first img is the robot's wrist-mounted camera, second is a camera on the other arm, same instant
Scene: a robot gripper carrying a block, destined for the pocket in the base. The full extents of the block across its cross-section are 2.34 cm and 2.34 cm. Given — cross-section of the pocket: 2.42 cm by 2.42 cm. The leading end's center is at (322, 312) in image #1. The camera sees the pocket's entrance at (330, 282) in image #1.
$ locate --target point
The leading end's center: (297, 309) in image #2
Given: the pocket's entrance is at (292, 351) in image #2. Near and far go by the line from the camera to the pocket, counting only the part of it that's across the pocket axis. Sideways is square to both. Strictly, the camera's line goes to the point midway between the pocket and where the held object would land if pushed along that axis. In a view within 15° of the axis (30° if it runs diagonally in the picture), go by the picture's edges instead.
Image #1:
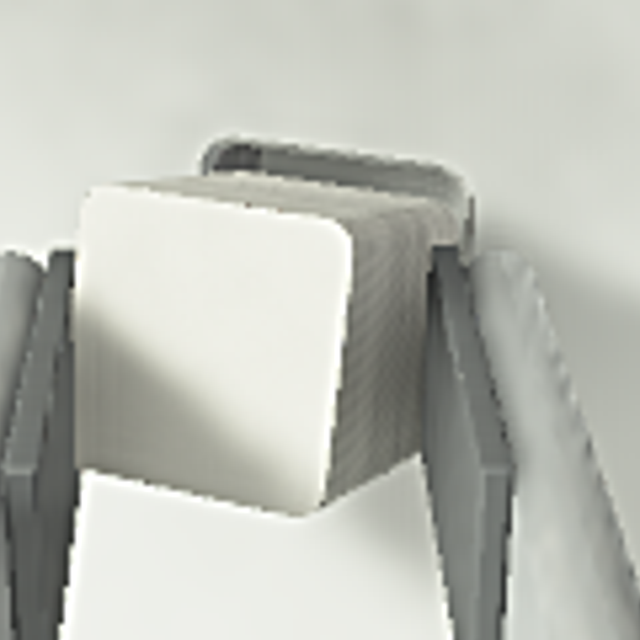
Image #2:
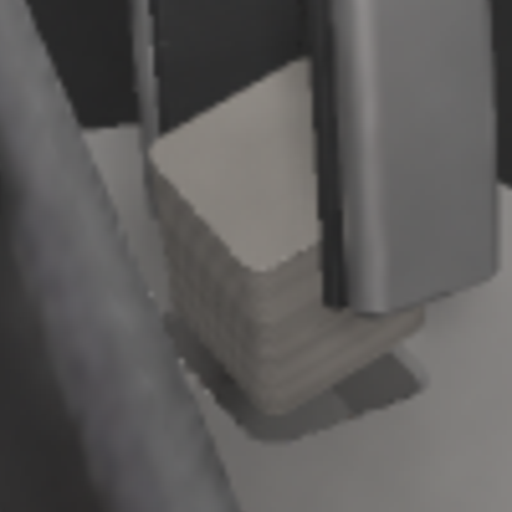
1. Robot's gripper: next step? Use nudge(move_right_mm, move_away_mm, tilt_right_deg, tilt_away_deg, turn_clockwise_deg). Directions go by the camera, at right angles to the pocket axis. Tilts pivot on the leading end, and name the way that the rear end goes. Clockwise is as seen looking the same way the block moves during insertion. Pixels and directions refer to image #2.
nudge(0.4, -1.1, 10, 15, 1)
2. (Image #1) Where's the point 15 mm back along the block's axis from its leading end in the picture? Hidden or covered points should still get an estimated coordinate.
(258, 331)
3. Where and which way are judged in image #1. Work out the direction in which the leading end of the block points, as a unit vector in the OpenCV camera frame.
[0.41, -0.08, 0.91]
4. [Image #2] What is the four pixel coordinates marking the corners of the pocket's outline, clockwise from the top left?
(156, 320), (318, 268), (429, 383), (263, 443)
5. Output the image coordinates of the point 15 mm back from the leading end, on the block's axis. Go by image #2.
(290, 229)
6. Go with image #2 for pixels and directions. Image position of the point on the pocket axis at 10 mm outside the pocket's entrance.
(304, 286)
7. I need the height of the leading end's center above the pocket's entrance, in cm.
0.57 cm
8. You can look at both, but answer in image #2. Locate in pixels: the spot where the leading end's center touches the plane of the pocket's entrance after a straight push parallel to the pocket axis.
(290, 345)
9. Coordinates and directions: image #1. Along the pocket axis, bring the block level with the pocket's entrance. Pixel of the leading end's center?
(340, 288)
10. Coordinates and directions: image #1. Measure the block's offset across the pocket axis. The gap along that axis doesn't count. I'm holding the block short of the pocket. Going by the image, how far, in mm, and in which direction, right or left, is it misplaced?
1.0 mm, right
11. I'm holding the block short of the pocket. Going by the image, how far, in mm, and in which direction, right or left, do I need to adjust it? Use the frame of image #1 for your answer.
1.0 mm, left
